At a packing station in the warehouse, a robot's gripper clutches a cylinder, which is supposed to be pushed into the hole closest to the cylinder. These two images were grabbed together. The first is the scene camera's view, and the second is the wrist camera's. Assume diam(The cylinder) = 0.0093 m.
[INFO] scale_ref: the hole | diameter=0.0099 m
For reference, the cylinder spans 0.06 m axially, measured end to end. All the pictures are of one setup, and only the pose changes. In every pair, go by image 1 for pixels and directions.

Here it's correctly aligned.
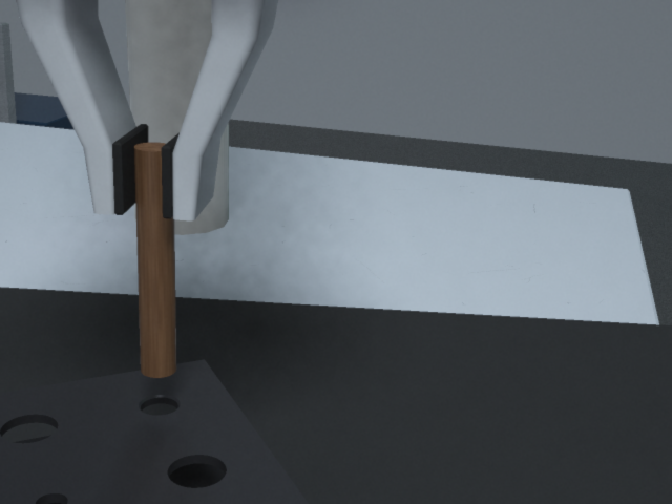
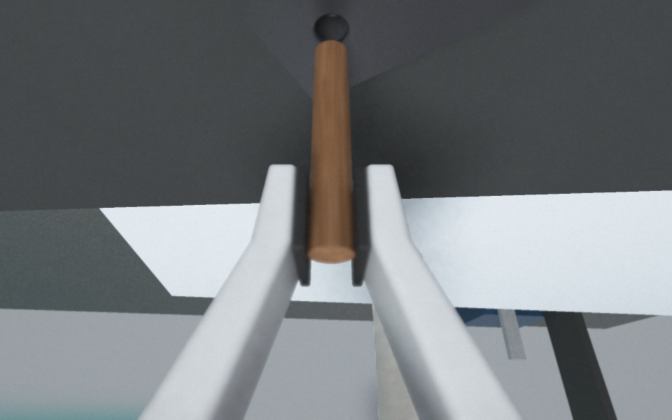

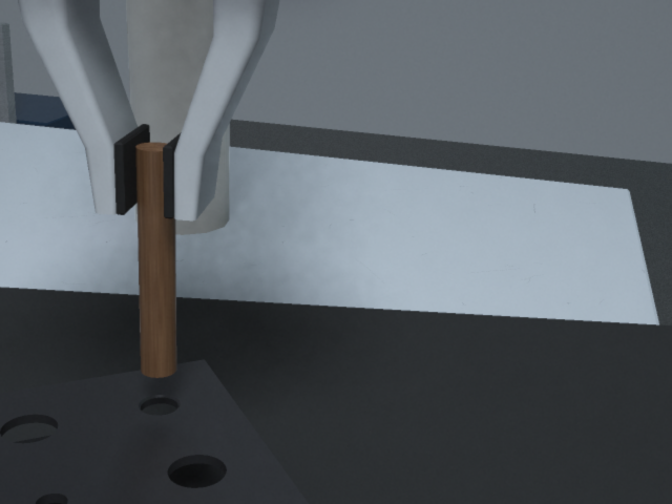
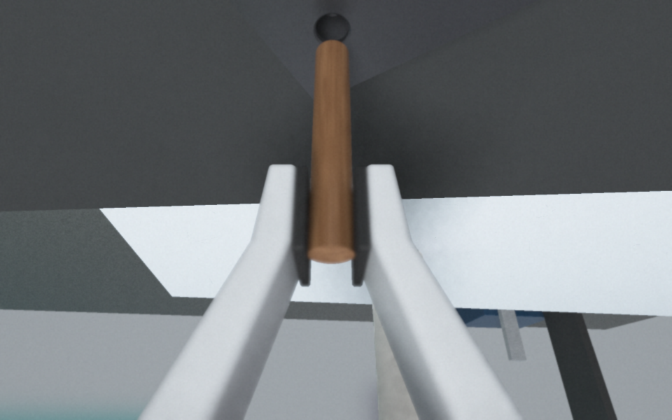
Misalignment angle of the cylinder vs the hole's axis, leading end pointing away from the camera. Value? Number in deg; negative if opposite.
0
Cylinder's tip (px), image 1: [158, 369]
